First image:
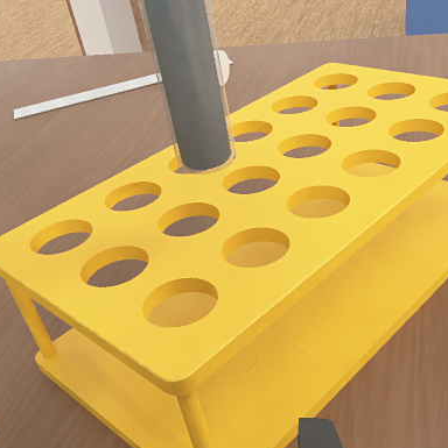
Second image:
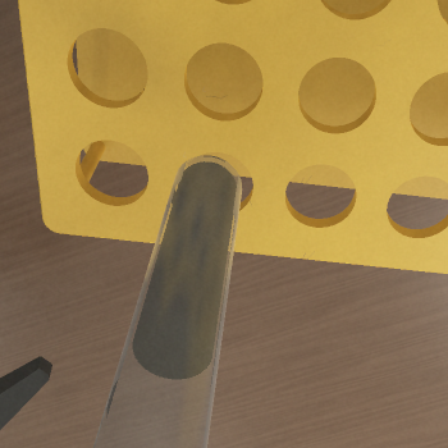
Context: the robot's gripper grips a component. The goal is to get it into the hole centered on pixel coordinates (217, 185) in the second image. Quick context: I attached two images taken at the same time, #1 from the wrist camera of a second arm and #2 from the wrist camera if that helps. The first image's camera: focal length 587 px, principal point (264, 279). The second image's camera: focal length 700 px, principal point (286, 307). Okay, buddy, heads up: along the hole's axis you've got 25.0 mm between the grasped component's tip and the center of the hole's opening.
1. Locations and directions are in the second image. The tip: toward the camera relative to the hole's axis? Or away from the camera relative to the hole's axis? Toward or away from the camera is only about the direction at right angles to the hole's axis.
toward
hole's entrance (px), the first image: (255, 246)
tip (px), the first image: (207, 161)
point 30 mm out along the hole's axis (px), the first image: (239, 154)
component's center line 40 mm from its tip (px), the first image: (176, 12)
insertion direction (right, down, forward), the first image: [0.13, 0.78, 0.61]
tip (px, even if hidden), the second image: (208, 184)
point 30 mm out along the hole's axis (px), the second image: (206, 241)
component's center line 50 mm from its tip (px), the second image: (182, 307)
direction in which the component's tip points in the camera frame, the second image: [0.01, -0.61, 0.79]
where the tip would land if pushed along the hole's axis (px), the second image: (217, 142)
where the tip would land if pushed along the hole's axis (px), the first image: (222, 234)
